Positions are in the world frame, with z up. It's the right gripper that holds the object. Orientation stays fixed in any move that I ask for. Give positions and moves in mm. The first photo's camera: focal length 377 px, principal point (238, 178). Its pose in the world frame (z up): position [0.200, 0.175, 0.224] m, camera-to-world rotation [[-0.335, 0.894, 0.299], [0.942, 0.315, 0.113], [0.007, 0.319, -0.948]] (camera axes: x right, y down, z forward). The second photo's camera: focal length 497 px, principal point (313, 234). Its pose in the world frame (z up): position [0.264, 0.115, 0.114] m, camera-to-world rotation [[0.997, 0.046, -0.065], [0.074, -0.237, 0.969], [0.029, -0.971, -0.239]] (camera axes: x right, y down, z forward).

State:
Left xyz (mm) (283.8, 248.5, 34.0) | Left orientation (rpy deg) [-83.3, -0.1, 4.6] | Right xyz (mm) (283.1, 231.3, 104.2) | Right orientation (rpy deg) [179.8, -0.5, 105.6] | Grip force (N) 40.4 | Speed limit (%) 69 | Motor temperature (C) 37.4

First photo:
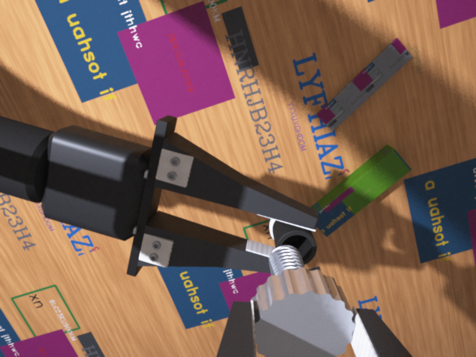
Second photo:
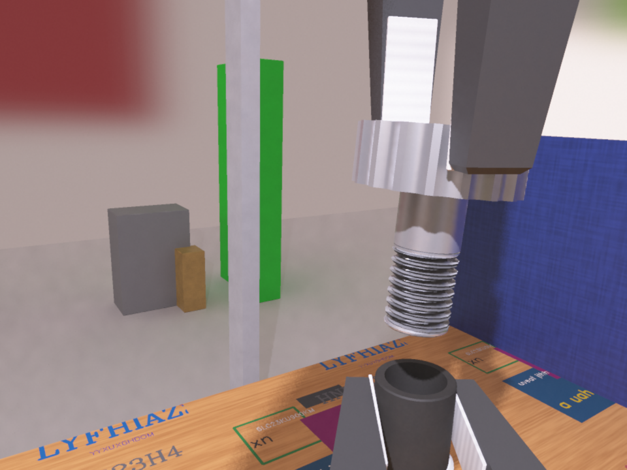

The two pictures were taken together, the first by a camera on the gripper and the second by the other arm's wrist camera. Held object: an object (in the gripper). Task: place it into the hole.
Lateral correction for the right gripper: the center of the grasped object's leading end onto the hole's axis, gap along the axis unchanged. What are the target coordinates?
(286.0, 241.9, 104.3)
